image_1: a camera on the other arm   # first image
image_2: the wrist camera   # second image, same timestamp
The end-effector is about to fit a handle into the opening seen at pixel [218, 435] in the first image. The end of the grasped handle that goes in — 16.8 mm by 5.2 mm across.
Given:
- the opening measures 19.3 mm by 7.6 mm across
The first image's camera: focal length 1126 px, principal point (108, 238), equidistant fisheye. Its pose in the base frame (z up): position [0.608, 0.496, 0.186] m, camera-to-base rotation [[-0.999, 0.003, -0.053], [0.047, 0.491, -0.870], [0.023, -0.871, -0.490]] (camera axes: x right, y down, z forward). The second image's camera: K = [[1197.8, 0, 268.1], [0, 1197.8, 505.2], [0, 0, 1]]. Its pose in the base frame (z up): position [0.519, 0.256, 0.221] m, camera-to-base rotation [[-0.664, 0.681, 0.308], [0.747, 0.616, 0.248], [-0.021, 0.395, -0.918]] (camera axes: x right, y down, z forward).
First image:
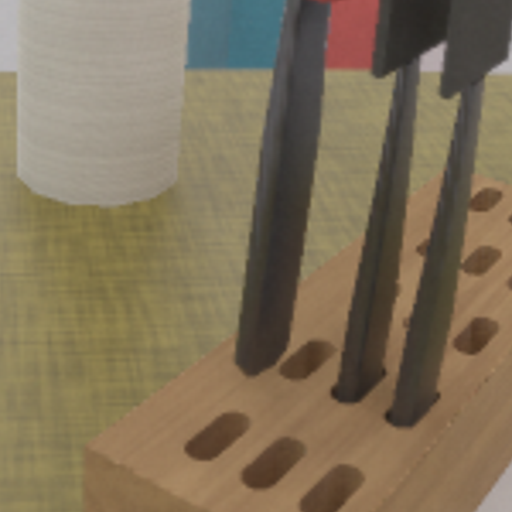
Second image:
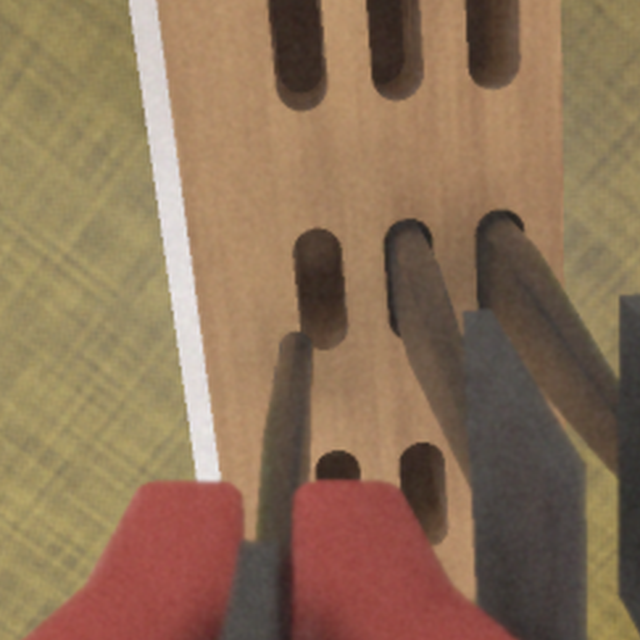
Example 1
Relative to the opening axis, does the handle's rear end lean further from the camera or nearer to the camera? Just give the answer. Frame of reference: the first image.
further

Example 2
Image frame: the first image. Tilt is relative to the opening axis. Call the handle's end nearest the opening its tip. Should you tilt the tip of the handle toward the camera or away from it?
away

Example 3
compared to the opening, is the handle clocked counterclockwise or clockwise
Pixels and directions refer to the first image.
clockwise

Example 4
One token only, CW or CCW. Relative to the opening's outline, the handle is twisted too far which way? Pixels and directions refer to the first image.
CW

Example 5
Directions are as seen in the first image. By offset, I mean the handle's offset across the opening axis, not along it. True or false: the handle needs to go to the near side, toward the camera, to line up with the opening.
True

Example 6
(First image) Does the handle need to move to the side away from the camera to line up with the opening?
No

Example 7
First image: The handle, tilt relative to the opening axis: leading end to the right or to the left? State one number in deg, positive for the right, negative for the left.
-1

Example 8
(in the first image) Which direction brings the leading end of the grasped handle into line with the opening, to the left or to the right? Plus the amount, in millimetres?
7.1 mm left

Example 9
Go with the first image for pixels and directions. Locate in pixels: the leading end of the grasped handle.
(259, 368)

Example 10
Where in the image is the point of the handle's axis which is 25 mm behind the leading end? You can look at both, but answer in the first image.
(273, 269)

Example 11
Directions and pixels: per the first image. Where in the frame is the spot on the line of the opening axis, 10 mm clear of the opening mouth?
(222, 397)

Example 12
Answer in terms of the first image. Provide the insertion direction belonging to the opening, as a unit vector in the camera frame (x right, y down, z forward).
[-0.02, 0.87, 0.49]

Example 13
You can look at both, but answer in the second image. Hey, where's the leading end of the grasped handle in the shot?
(296, 379)

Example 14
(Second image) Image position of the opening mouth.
(340, 503)

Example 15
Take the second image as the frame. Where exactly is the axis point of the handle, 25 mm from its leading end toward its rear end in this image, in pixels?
(292, 419)

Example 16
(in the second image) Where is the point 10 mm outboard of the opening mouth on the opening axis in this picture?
(342, 528)

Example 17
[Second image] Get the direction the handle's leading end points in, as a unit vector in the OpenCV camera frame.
[0.05, -0.32, 0.95]

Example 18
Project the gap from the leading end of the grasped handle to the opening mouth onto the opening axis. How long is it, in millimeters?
2.3 mm

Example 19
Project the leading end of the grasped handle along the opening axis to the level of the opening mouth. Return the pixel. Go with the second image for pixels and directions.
(296, 374)

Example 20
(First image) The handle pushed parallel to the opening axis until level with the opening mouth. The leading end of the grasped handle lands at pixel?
(258, 376)
